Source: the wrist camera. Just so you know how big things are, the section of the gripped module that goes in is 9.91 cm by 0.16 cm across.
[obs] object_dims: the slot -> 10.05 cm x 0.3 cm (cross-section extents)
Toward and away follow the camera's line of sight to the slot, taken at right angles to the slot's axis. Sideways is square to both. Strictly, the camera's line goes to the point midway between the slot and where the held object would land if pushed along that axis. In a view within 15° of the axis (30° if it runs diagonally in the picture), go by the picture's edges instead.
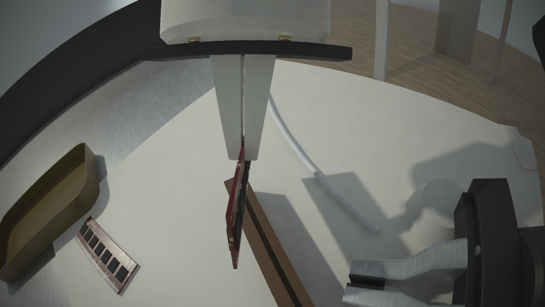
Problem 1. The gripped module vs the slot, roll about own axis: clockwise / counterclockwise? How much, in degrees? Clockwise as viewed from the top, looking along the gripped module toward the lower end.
23° clockwise
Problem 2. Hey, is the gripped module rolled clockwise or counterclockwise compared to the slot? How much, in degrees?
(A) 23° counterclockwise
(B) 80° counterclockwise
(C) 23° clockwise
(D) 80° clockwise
C
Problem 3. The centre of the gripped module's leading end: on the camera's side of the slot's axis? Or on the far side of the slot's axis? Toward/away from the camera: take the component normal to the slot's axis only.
far side
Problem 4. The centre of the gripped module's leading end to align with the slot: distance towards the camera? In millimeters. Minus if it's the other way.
+25
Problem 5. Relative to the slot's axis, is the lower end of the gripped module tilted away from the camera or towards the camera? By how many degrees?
11° towards
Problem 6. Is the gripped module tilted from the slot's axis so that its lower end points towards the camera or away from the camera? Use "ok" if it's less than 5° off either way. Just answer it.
towards
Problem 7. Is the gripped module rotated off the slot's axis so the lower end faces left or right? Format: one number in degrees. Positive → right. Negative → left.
-17
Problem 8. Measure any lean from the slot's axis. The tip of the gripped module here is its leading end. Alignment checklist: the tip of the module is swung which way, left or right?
left
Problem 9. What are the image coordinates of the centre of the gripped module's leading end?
(245, 193)
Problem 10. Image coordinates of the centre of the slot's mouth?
(266, 244)
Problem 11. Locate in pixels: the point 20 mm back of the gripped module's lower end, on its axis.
(244, 163)
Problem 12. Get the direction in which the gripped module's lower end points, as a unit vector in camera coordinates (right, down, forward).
[-0.02, 0.86, 0.50]
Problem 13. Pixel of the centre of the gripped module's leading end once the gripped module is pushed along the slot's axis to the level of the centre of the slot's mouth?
(253, 210)
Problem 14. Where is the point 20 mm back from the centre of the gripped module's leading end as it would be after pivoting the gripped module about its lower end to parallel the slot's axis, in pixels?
(235, 170)
